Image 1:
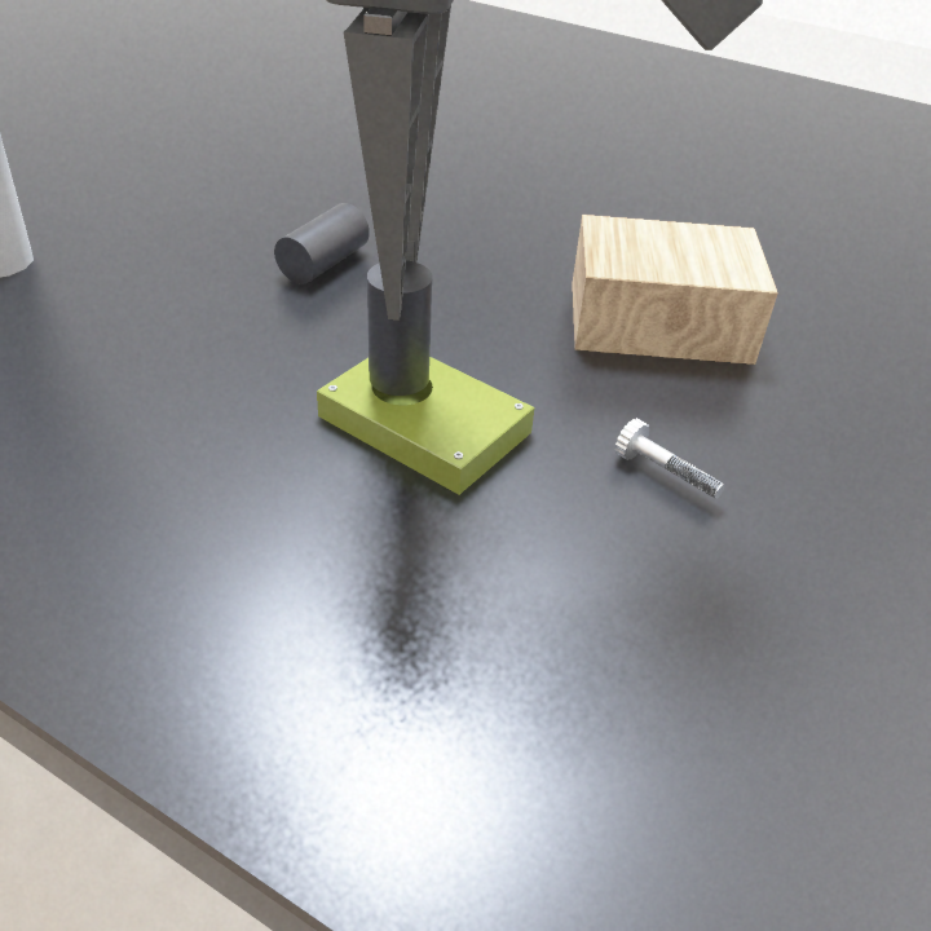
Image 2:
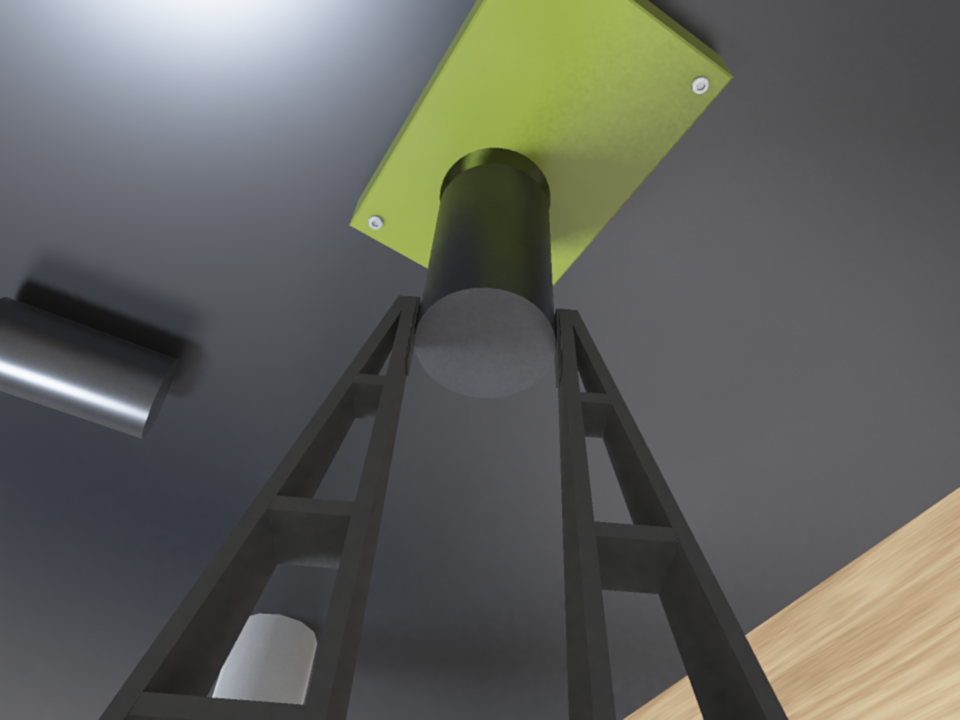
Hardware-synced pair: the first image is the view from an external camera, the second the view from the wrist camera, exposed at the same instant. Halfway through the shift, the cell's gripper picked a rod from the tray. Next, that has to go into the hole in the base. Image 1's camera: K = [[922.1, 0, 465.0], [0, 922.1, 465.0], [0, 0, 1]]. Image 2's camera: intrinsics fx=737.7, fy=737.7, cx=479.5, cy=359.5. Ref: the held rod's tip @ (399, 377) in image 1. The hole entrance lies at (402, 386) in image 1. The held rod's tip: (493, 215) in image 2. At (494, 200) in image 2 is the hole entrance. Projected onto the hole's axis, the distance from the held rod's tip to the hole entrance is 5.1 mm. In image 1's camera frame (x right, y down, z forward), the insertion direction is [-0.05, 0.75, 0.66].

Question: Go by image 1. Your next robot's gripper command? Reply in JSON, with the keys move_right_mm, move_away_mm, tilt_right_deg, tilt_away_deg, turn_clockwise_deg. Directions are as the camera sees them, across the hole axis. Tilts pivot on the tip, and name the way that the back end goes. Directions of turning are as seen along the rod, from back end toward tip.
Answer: {"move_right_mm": 1.5, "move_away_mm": -0.3, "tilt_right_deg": 0, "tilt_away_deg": 0, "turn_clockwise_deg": 0}
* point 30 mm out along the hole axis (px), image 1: (402, 333)
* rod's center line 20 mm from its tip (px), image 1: (399, 342)
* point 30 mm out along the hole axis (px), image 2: (490, 261)
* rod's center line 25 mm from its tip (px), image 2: (490, 267)
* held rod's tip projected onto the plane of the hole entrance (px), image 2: (494, 205)
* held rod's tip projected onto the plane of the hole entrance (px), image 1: (399, 386)
